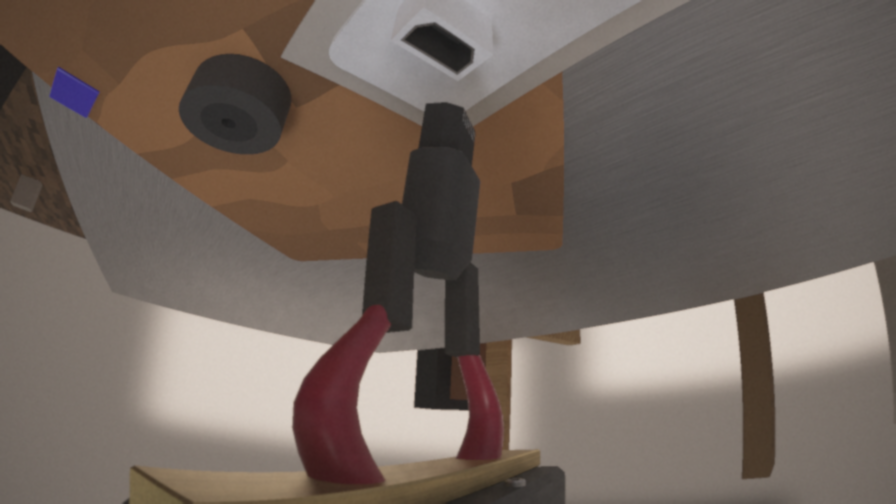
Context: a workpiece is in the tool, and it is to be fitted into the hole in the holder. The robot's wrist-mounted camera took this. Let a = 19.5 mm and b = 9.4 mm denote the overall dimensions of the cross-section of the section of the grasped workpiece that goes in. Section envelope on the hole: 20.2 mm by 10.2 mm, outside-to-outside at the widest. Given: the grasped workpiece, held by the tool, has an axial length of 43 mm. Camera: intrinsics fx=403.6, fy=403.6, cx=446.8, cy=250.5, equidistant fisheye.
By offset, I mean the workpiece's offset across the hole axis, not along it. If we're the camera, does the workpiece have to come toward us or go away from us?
toward us
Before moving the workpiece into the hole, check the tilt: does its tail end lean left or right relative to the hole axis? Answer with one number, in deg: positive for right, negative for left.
-4
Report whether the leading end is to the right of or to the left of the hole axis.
Right
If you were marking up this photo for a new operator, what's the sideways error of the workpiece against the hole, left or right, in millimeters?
Right, 4.6 mm
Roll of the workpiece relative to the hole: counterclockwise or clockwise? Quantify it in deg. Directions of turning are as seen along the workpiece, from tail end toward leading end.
Clockwise, 34°
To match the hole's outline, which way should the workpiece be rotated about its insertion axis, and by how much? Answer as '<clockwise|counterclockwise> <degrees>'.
counterclockwise 34
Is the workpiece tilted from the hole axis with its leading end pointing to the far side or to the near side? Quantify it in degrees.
Near side, 11°
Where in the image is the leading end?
[453, 120]
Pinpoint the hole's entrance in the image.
[442, 46]
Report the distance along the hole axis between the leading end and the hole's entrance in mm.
21.4 mm
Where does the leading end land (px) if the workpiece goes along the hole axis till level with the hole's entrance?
[456, 68]
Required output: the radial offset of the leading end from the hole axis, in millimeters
9.6 mm
